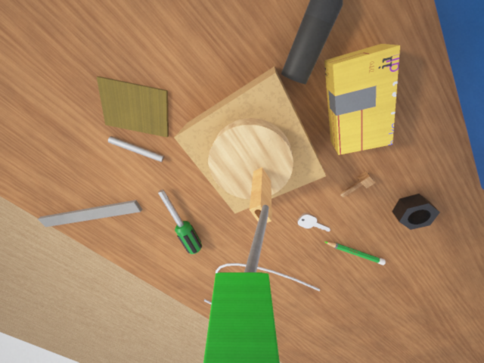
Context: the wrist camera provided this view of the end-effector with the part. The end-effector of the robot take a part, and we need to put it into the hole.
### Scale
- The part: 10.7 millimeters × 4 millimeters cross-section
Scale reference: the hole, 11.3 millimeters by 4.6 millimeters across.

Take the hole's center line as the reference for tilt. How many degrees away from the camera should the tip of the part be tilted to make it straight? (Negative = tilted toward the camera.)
-11°
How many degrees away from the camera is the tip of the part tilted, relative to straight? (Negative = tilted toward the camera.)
11°
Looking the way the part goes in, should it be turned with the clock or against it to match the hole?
Against it
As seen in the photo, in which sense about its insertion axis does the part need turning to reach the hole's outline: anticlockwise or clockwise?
anticlockwise
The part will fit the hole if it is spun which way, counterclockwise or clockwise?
counterclockwise
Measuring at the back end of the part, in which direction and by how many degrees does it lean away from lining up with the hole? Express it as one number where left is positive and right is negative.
+7°
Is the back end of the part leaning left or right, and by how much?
Left, 7°
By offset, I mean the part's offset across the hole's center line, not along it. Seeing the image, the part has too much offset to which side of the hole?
The right
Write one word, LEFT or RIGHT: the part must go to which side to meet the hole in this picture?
LEFT
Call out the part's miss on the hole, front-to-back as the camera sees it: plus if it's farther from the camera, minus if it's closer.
-6 mm
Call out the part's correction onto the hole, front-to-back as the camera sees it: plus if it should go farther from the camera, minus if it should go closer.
+6 mm
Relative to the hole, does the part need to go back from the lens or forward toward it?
Back from the lens, 6 mm.
